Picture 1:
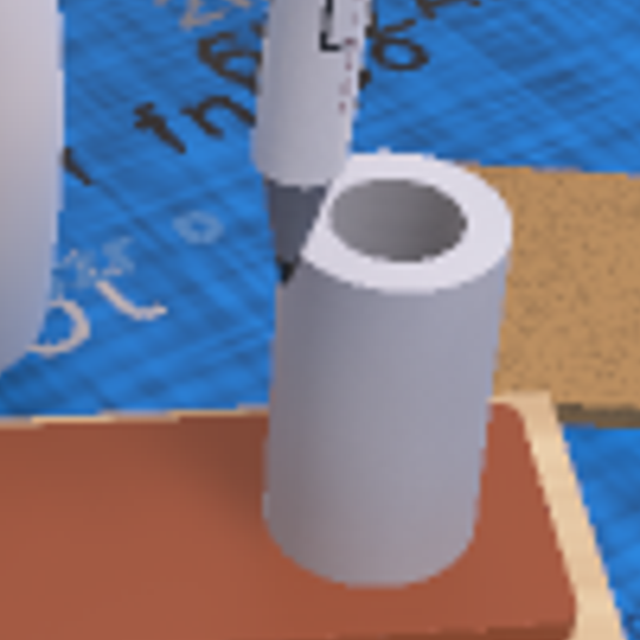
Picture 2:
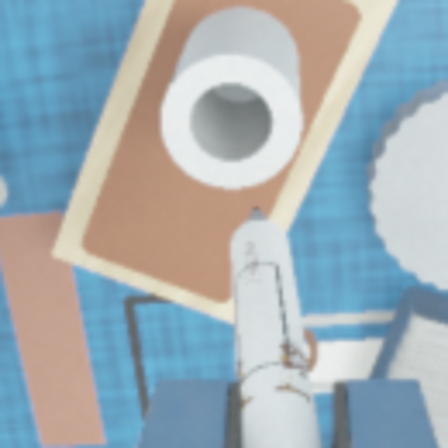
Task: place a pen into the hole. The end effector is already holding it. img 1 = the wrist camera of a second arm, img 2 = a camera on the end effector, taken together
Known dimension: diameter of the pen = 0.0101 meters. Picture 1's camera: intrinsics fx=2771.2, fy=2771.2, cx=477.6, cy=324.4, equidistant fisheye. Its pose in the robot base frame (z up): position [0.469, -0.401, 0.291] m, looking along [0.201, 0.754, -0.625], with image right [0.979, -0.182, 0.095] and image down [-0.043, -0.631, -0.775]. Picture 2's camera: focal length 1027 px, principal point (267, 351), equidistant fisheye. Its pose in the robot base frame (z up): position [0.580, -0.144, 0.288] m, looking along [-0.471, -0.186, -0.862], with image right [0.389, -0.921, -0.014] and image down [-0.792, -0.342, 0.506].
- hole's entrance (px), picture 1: (397, 219)
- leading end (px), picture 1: (284, 283)
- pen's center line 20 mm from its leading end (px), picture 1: (301, 138)
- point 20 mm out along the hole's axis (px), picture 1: (411, 71)
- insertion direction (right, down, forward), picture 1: [-0.09, 0.77, 0.63]
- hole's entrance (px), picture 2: (231, 122)
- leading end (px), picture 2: (255, 208)
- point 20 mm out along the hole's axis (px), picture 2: (225, 158)
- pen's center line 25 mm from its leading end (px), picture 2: (261, 263)
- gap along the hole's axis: 0.2 mm
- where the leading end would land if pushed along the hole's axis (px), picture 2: (255, 208)
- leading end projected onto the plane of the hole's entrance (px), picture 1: (284, 284)

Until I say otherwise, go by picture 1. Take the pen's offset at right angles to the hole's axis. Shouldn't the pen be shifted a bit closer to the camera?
No

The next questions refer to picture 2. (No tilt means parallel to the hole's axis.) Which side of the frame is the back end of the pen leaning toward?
Right

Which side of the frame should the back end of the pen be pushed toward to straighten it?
Left
